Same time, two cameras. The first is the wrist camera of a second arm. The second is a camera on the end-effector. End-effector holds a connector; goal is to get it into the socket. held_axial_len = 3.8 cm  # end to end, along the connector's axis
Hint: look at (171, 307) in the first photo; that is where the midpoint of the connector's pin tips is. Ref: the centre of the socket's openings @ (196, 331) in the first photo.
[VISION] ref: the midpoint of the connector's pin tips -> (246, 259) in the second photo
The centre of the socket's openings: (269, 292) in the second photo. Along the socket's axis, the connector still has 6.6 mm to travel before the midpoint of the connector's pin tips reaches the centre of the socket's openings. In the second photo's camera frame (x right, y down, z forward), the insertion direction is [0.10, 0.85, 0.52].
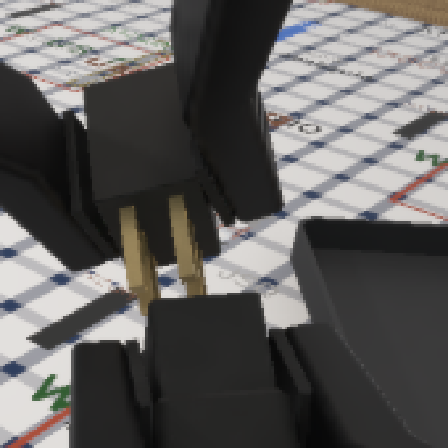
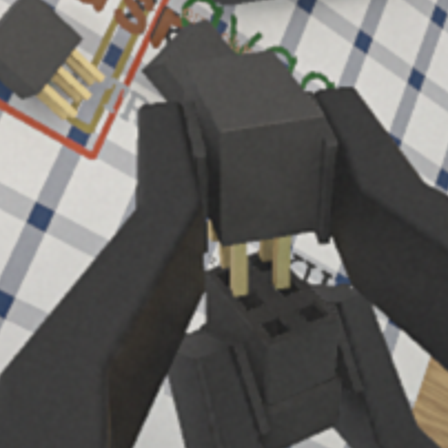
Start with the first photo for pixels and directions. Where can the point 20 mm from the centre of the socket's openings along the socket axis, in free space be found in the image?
(180, 222)
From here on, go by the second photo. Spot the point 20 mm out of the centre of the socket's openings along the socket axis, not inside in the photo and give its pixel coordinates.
(271, 211)
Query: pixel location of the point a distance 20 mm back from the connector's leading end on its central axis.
(247, 175)
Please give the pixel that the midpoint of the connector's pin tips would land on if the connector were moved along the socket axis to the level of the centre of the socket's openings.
(246, 285)
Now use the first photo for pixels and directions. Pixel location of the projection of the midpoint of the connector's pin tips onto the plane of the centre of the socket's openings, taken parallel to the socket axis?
(176, 343)
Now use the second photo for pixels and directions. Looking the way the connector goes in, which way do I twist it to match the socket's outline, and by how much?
Counterclockwise, 15°
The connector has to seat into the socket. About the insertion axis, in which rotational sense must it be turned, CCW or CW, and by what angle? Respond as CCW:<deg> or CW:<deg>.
CCW:15
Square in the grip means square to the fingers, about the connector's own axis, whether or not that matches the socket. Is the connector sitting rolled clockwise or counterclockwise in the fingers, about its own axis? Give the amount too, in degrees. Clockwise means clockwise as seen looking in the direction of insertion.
counterclockwise, 8 degrees
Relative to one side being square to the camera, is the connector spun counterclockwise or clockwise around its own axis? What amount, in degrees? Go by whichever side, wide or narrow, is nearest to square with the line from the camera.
counterclockwise, 18 degrees
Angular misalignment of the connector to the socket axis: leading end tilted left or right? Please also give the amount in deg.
0 degrees
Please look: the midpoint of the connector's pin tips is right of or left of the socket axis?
left
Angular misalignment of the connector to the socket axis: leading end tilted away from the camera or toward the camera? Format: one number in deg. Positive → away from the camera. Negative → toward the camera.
0
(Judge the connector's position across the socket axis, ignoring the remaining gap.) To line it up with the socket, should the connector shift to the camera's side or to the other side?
the camera's side
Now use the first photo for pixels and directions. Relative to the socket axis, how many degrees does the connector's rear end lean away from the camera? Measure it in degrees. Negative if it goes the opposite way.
0
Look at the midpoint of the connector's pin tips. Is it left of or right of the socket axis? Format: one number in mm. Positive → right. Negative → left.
-3.3
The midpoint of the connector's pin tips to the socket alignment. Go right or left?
right
